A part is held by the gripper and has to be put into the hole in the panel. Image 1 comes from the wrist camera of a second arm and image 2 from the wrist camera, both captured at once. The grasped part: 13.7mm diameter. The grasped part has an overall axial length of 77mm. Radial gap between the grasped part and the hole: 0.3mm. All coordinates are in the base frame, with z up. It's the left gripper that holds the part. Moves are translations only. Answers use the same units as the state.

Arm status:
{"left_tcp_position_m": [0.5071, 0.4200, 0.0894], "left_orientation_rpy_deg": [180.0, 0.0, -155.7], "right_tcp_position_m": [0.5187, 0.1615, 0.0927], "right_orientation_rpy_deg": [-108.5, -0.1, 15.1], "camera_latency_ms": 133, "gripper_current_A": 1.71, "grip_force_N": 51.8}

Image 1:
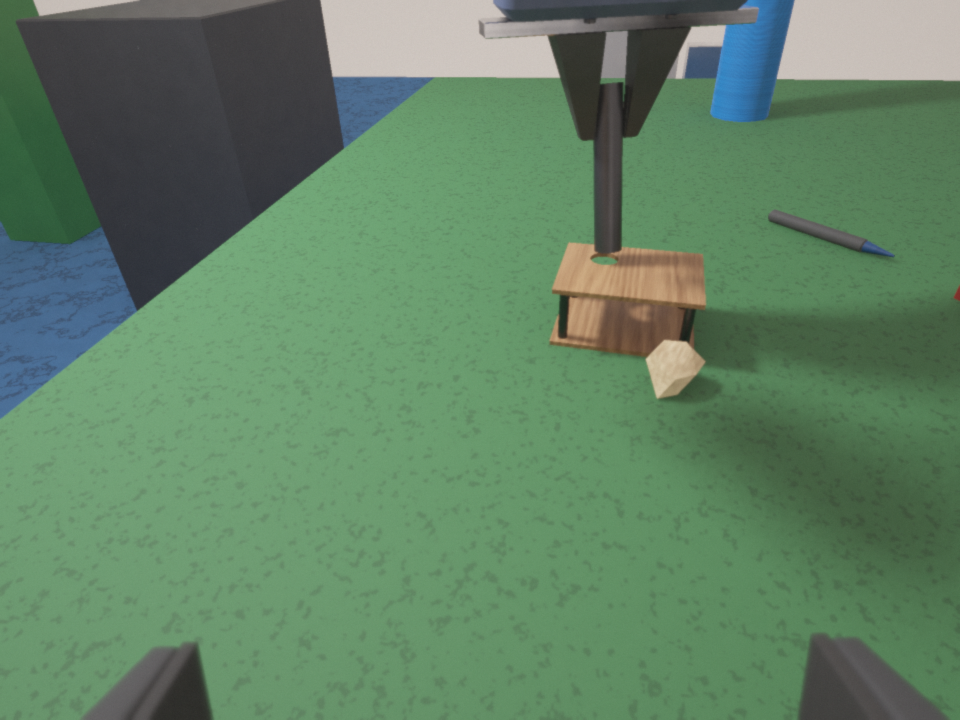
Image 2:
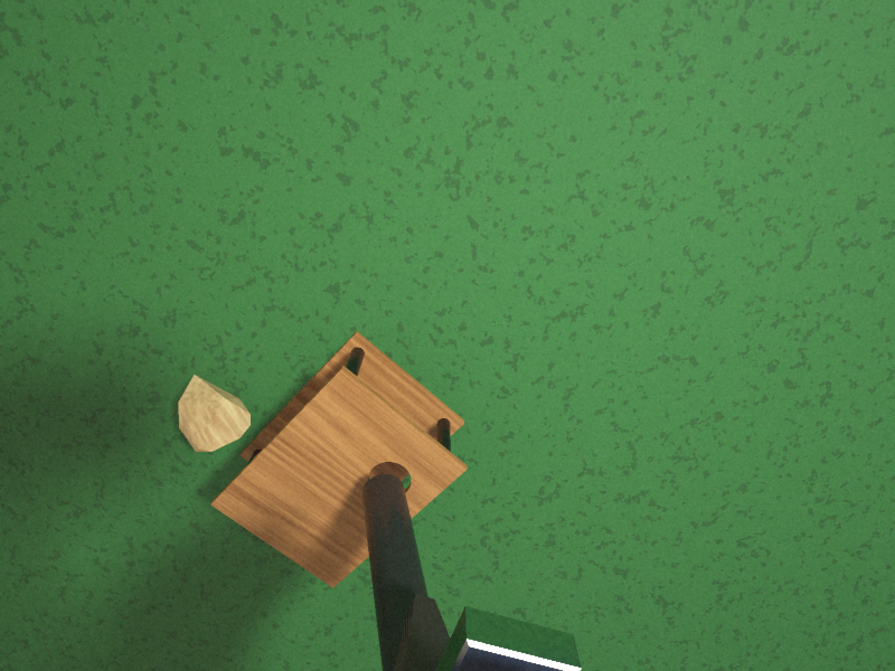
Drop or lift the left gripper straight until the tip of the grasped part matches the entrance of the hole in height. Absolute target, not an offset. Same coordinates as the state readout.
[0.5071, 0.4200, 0.0840]
